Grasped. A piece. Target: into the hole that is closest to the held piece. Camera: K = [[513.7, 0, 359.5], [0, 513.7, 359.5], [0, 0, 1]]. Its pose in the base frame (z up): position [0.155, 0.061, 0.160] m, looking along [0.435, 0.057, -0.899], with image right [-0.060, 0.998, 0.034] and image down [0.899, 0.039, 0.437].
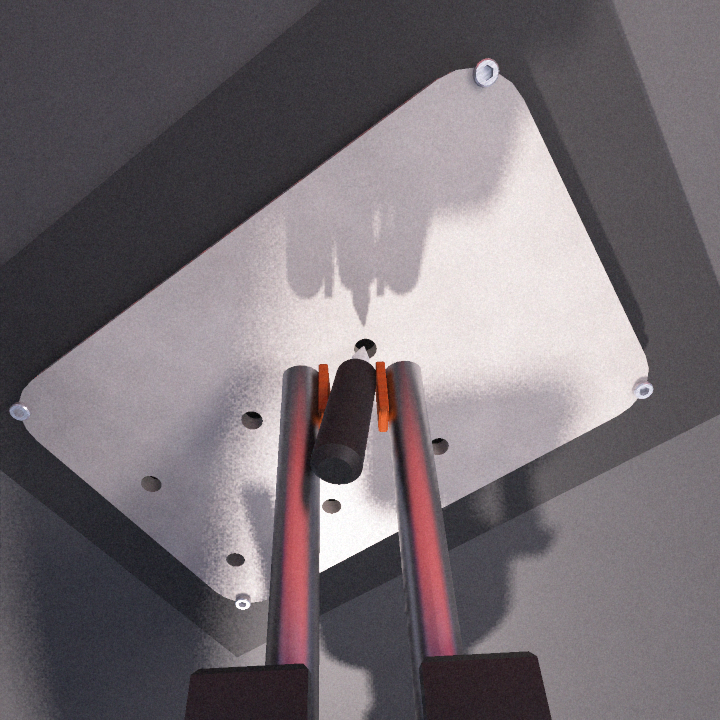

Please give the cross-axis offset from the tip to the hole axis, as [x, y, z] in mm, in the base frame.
[2.7, 1.0, 0.0]
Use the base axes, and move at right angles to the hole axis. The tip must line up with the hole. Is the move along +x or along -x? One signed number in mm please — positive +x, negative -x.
2.7
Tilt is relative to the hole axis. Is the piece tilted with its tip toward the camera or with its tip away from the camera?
It's tilted 3° with its tip toward the camera.
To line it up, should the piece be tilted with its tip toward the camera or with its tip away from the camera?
Tilt it 3° with its tip away from the camera.
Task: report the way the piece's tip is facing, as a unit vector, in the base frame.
[-0.07, 0.14, -0.99]
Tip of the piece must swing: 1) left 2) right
1
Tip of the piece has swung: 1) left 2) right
2
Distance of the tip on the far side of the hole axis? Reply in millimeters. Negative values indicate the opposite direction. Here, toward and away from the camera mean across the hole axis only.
-2.9
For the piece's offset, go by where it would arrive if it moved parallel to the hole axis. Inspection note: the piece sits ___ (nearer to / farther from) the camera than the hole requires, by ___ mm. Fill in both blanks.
Nearer to, 2.9 mm
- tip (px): (363,347)
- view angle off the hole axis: 25°
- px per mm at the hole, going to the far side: 2.9
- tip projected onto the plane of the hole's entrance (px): (362,340)
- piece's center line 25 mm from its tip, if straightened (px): (367,387)
